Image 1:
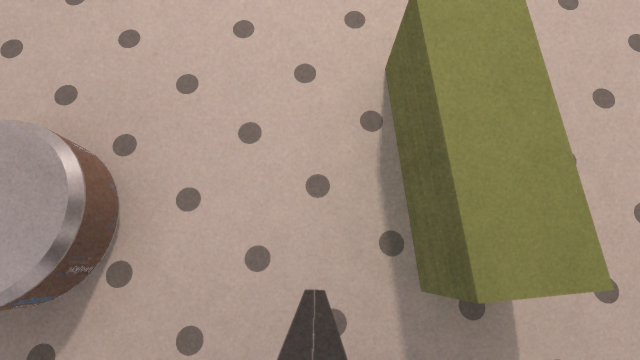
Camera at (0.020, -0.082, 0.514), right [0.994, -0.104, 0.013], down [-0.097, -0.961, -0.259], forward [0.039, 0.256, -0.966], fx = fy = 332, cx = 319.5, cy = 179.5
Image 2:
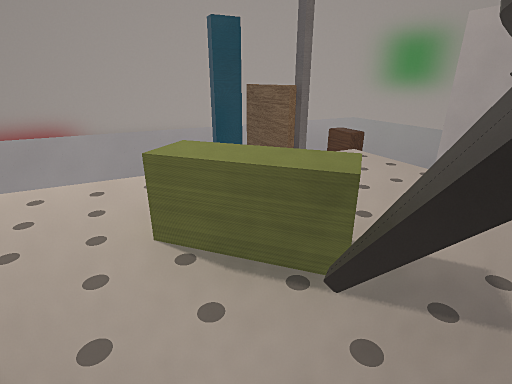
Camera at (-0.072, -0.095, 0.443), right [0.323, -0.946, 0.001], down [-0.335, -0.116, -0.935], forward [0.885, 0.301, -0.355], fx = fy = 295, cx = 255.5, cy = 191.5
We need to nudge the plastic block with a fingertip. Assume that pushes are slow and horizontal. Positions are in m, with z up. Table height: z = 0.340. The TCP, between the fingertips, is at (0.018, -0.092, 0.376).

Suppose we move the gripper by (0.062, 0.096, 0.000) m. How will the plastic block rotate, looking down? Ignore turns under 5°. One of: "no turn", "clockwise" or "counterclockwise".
clockwise
